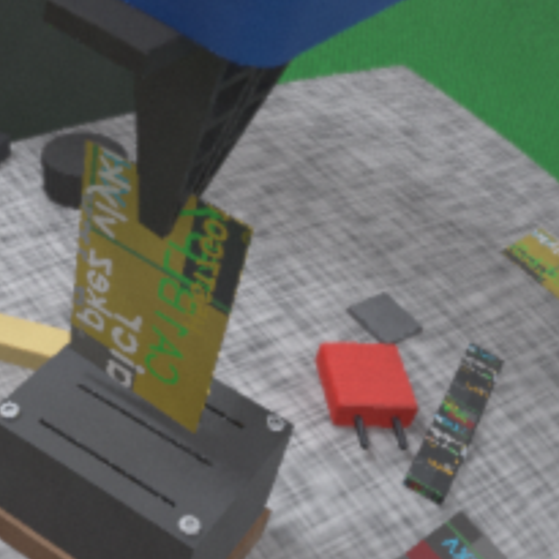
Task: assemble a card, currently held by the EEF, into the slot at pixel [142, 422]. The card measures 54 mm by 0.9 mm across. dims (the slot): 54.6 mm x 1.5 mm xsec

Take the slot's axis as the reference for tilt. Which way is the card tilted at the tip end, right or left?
Left

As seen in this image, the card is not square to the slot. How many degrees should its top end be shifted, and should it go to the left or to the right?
3 degrees, to the left

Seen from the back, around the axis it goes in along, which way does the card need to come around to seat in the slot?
Counterclockwise

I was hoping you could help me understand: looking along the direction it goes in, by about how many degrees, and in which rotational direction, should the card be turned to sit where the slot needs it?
3° counterclockwise

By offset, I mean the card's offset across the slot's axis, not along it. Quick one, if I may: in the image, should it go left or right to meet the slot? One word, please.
right

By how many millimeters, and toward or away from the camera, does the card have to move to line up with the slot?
7 mm toward the camera.
